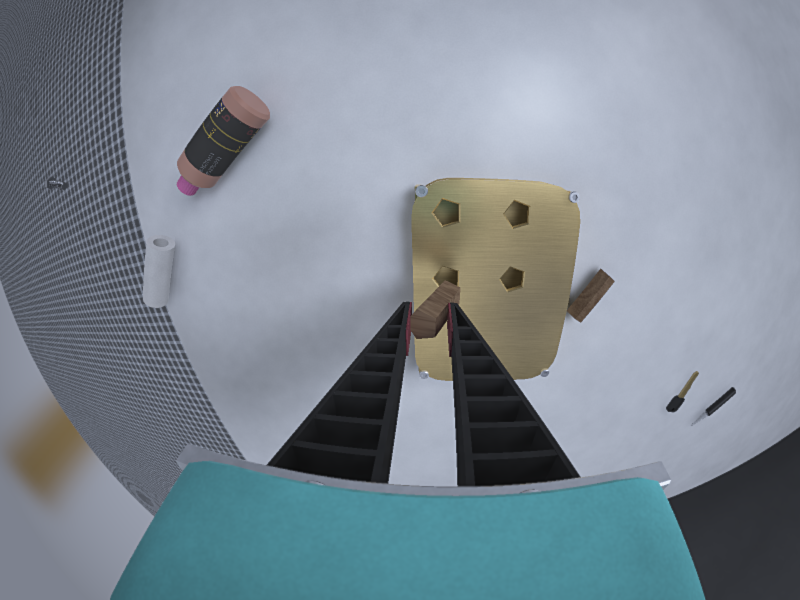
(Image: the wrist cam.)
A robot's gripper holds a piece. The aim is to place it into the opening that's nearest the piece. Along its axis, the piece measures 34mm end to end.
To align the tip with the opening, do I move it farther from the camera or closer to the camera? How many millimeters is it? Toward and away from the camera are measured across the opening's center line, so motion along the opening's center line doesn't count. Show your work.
Tip at [448, 293], opening at [446, 279]
Gap along the axis ≈ 20.6 mm
Pushed straight in, it lands at [446, 277]
Its miss has a component of 1.5 px closer to the camera
Scale that way ≈ 1.77 px/mm
Offset = 1.5 / 1.77 = 0.8 mm
Answer: farther, 0.8 mm
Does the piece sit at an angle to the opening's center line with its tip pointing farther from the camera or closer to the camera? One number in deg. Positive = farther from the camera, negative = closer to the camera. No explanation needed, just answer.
5
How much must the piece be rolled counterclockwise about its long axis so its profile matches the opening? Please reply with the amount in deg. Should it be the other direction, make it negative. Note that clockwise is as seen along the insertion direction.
1
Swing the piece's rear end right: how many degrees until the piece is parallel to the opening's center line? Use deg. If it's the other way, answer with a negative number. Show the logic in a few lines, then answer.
Tip at [448, 293]
30 mm back along its center line: [425, 321]
If it were straight, that would be at [452, 326]
The difference has a component of 26.0 px left
At about 2.61 px/mm, that's 26.0 / 2.61 = 10.0 mm
Its rear end leans asin(10.0 / 30) = 19° that way, so its tip points right
Answer: 19
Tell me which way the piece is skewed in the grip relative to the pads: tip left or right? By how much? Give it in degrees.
right, 20 degrees
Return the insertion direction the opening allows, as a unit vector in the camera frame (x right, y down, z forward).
[0.09, -0.43, 0.90]
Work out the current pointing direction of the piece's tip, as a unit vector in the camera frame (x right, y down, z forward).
[0.43, -0.37, 0.83]
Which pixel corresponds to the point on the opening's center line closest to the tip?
[448, 295]
